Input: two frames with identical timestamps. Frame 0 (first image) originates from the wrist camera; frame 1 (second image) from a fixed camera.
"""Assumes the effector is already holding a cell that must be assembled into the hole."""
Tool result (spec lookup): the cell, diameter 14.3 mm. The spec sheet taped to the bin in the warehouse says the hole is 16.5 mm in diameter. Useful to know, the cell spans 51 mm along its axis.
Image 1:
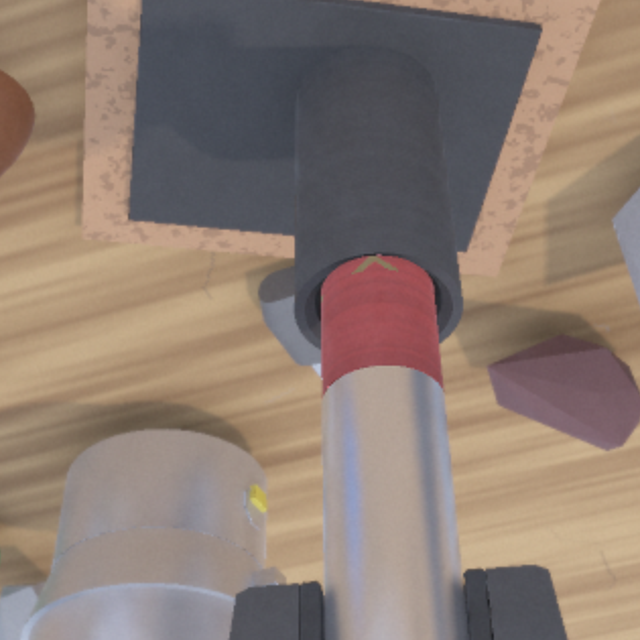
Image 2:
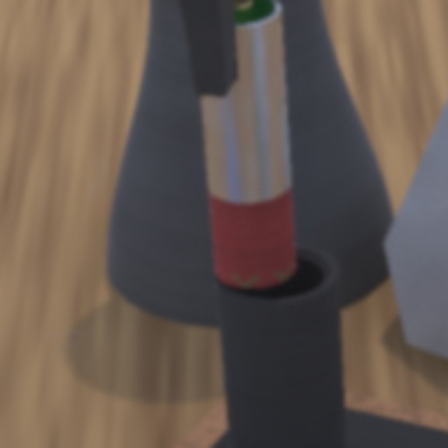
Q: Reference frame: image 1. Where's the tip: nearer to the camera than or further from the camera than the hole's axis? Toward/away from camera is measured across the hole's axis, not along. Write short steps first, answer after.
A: Image 1: tip at (377, 291), hole at (379, 310)
Image 2: tip at (255, 270), hole at (277, 272)
Let g be the gap along the axis, d the offset away from image 1's camera, and s the offset to the right in image 1
s ≈ -0.1 mm
In image 1 it looks -2.4 mm out along the axis: 0.76 g + 0.65 d = -2.4
In image 2 it looks -3.8 mm across the axis (right is positive): 0.96 d + 0.29 s = -3.8
Solving: g = 0.2 mm, d = -3.9 mm
Answer: Nearer
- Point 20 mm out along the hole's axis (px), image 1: (386, 442)
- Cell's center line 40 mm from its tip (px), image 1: (393, 587)
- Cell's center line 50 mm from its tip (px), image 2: (237, 8)
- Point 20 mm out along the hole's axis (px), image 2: (270, 171)
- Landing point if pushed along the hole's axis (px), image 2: (255, 270)
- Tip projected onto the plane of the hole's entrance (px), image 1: (377, 290)
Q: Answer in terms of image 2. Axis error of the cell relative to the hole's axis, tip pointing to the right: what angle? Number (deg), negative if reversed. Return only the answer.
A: 0
